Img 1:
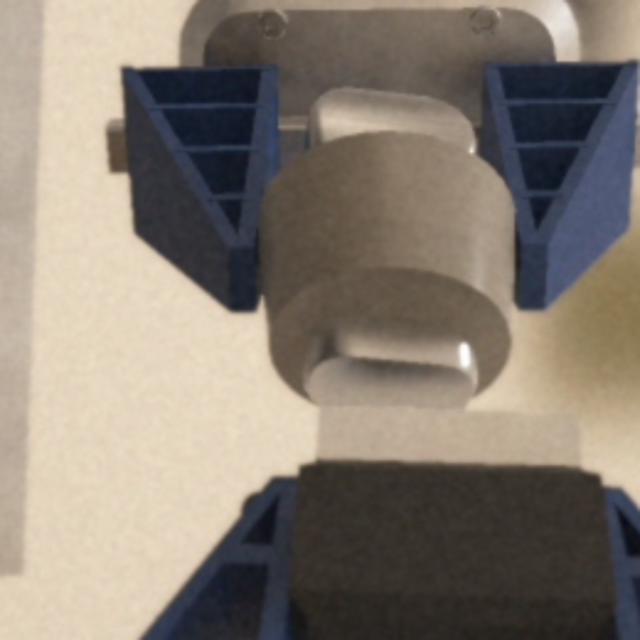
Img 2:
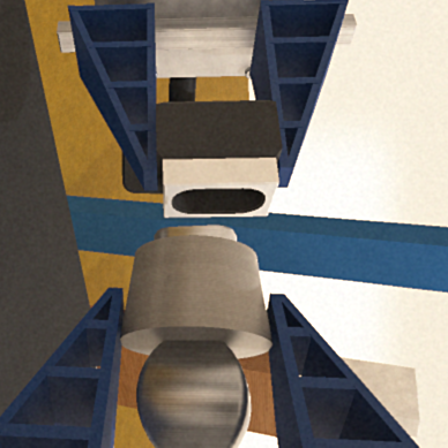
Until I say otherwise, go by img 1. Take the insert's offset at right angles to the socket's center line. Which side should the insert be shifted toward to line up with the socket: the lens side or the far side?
the far side
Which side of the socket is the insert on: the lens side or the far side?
the lens side
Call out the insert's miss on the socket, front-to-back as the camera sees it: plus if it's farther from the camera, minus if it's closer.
-1.5 mm
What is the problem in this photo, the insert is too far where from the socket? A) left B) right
A
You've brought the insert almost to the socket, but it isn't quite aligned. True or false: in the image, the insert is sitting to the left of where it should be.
True
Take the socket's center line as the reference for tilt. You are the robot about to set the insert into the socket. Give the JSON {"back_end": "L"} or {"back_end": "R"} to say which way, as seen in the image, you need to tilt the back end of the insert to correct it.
{"back_end": "R"}
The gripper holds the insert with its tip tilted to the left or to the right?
The tip is tilted to the right.
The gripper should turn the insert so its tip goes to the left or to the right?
So the tip goes to the left.
